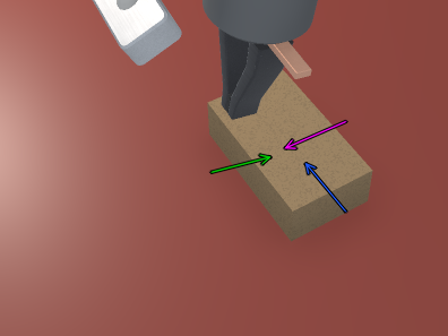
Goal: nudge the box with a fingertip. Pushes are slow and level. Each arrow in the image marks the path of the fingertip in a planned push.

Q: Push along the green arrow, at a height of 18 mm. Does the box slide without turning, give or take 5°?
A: Yes
